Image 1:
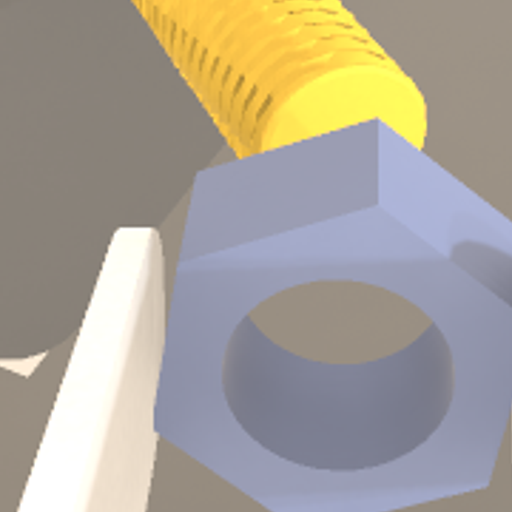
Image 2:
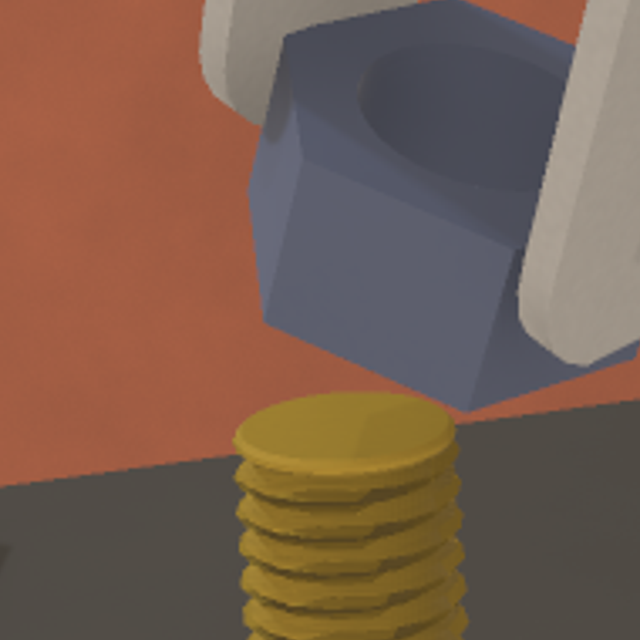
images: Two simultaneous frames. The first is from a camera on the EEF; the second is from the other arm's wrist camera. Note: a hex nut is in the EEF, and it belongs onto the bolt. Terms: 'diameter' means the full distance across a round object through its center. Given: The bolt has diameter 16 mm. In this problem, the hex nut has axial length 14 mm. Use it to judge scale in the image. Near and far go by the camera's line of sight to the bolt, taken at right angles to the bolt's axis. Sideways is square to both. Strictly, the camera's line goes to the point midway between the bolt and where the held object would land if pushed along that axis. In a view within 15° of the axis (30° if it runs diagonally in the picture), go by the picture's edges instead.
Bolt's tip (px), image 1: (346,148)
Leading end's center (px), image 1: (341,277)
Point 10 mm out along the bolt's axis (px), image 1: (397,212)
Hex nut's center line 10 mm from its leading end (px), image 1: (338,349)
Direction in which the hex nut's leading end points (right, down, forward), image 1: [0.07, -0.46, 0.88]
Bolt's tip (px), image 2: (344,424)
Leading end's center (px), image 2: (437,276)
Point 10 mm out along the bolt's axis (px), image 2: (336,286)
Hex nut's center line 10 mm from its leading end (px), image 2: (470,158)
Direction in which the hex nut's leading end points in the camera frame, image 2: [-0.21, 0.81, 0.54]
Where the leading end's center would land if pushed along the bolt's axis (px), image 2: (444,417)
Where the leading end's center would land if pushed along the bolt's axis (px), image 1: (292,208)

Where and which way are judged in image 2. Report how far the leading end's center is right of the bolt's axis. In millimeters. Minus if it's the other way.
7

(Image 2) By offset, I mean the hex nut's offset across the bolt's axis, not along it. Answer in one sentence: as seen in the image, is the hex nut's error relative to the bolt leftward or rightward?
Its error is rightward.

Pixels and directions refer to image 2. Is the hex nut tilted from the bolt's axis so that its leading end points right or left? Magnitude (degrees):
Left, 14°

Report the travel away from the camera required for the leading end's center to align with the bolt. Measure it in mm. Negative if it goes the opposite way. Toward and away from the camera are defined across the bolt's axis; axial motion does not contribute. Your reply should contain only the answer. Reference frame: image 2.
0

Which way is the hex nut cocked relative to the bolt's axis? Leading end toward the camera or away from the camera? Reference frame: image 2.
Away
